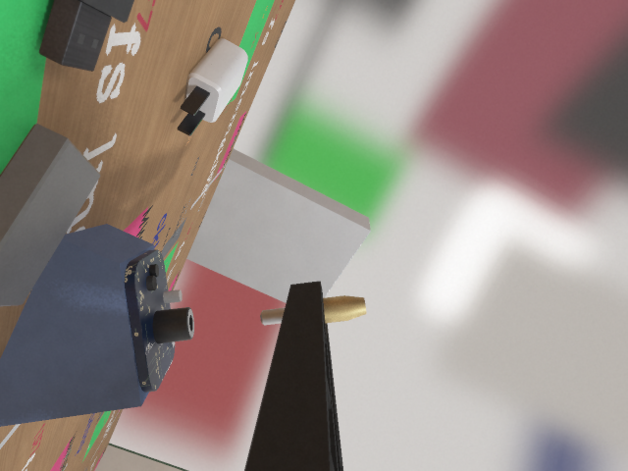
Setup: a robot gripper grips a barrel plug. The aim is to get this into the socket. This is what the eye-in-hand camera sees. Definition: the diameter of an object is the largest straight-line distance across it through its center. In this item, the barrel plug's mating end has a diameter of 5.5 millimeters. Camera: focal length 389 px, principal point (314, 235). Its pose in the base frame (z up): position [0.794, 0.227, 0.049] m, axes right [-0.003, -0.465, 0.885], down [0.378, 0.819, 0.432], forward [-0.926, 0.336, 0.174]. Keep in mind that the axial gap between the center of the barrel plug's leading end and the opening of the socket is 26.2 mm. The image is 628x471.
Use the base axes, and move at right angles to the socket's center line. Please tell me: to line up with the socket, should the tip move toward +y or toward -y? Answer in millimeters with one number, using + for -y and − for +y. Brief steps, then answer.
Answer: Move toward the bottom of the picture ≈ -1.2 mm, along [0.54, 0.68, 0.49]
Move away from the viewer ≈ 3.8 mm, along [-0.83, 0.54, 0.17]
y: -1.2 × 0.68 + 3.8 × 0.54 = 1.2 mm
Answer: -1.2
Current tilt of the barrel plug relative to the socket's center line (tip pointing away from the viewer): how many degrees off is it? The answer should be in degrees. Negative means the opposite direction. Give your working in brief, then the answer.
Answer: If it were straight, the barrel plug would be seen about 88° from end-on
It's seen about 78° from end-on
Its back end leans 88 - 78 = 10° toward the viewer, so its tip points away from the viewer
Answer: 10
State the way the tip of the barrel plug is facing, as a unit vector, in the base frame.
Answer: [0.00, 0.59, -0.81]
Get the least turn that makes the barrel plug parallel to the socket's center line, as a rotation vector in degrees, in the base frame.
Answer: [-5, -7, -5]
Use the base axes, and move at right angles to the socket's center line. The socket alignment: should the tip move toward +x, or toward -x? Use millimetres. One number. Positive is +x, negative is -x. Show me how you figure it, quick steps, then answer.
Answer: Move toward the bottom of the picture ≈ -1.2 mm, along [0.54, 0.68, 0.49]
Move away from the viewer ≈ 3.8 mm, along [-0.83, 0.54, 0.17]
x: -1.2 × 0.54 + 3.8 × -0.83 = -3.8 mm
Answer: -3.8
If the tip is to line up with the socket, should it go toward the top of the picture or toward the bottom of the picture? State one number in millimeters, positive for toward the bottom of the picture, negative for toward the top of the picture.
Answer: -1.2
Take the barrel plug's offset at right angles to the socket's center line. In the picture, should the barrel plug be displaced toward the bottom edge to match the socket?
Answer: No
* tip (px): (261, 317)
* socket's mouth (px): (191, 323)
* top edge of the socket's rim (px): (190, 314)
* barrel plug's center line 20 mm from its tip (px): (314, 311)
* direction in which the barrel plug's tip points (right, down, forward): [-0.99, 0.13, 0.06]
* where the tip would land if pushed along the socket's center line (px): (189, 326)
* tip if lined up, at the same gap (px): (261, 314)
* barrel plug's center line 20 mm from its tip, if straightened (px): (314, 311)
